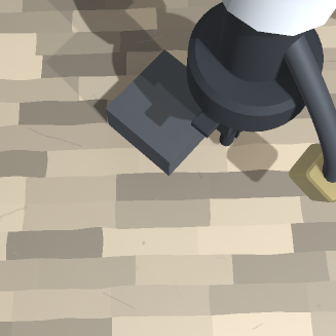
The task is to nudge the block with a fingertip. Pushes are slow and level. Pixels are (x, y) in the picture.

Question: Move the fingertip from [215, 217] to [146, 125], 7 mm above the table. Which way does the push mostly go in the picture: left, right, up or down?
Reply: up

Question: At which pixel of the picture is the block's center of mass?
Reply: [166, 112]

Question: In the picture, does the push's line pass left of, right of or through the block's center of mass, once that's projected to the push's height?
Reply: Left of it

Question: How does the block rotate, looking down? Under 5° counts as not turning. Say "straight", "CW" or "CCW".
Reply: CW
